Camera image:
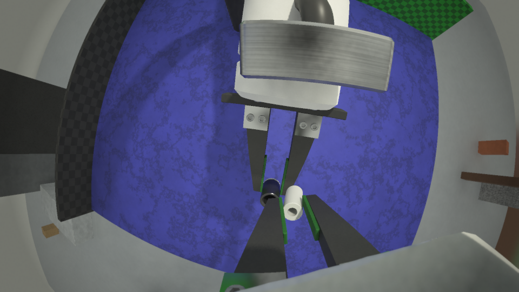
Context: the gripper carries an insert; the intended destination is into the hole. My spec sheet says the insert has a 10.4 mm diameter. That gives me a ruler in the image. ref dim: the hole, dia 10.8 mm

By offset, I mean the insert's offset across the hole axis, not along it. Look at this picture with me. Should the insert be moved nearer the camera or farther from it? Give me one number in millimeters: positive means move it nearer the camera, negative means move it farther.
-22.9 mm
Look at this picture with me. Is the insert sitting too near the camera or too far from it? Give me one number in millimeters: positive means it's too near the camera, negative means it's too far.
+22.9 mm
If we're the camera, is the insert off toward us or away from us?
toward us
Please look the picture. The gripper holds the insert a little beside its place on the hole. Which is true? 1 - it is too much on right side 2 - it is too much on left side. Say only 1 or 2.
1
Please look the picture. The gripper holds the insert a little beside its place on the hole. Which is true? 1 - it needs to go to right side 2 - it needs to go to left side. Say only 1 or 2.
2
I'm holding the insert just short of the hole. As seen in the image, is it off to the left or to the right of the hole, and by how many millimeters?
To the right, 17.0 mm
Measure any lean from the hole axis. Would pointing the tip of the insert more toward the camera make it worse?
No
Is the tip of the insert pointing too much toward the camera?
No
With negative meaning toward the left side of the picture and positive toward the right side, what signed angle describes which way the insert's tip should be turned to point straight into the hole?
-6°
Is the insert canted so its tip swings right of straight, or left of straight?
Right
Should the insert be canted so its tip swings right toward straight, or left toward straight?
Left
